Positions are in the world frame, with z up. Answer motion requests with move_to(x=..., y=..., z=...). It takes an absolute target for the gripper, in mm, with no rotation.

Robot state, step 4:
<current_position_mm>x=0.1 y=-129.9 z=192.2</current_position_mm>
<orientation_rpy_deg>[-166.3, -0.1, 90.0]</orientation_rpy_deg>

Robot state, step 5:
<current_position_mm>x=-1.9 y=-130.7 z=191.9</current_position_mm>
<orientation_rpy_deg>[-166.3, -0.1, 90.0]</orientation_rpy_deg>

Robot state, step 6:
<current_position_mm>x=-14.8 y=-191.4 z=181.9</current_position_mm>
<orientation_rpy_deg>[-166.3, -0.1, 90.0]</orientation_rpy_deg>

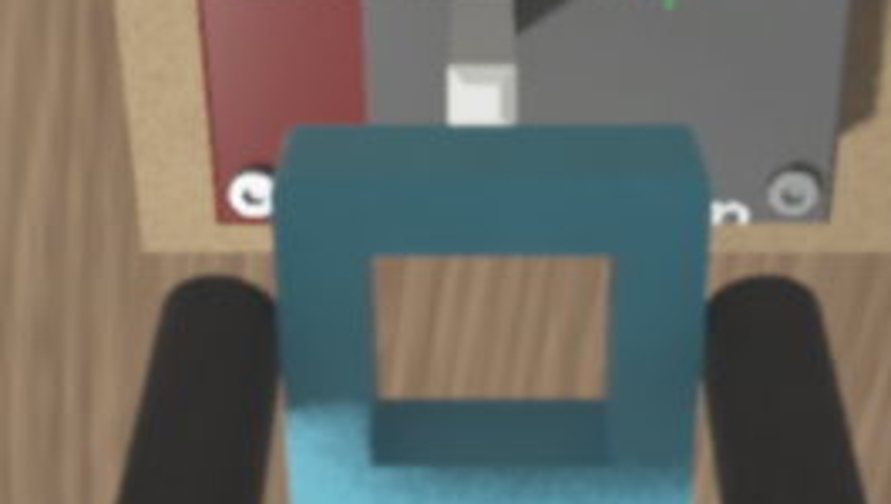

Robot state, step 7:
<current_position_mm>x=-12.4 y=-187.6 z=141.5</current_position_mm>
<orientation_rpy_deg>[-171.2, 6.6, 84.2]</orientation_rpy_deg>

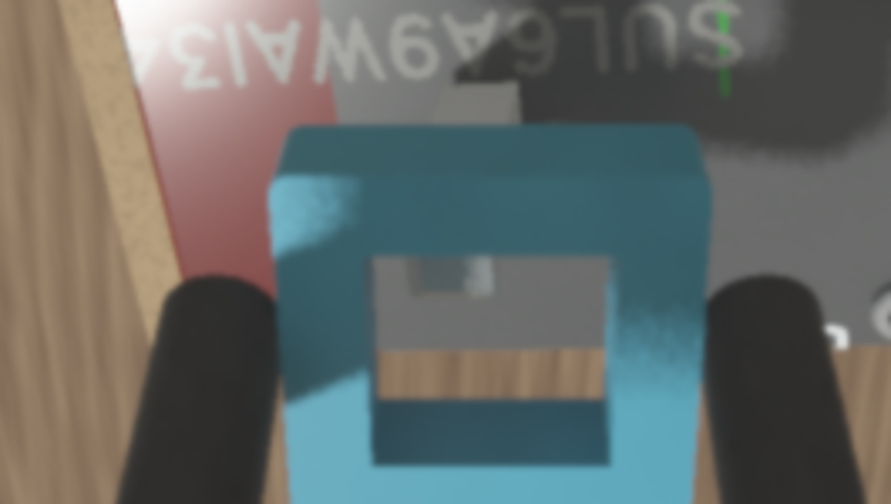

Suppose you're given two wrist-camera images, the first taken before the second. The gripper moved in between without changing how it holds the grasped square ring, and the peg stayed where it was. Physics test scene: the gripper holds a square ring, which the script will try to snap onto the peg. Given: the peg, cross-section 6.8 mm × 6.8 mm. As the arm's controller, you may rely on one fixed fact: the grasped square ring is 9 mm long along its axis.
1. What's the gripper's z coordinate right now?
141.5 mm
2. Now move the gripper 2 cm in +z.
move_to(x=-12.4, y=-187.6, z=161.5)
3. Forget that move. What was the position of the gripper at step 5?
x=-1.9 y=-130.7 z=191.9
